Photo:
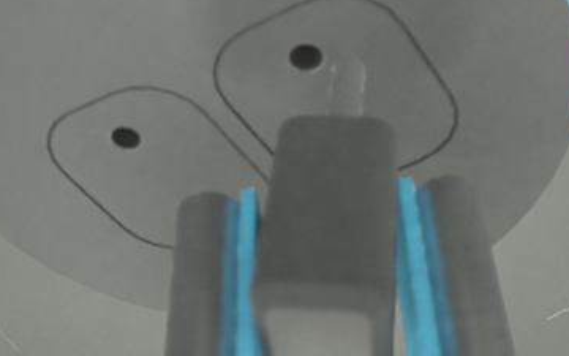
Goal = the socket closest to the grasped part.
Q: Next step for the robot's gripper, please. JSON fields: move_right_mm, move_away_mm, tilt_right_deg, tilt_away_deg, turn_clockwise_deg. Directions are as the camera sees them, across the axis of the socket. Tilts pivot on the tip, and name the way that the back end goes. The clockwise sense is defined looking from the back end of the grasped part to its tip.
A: {"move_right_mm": -1.8, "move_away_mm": 1.0, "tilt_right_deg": 6, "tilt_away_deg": -2, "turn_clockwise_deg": -27}

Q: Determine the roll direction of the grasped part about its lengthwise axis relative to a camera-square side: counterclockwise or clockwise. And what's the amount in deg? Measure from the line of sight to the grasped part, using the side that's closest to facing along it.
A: counterclockwise, 6°
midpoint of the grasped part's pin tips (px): (351,113)
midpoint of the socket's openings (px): (339,100)
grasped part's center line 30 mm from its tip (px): (335,286)
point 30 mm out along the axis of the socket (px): (347,260)
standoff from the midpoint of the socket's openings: 4.1 mm
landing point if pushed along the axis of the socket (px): (350,95)
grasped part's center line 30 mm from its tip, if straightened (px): (363,281)
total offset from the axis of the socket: 2.0 mm
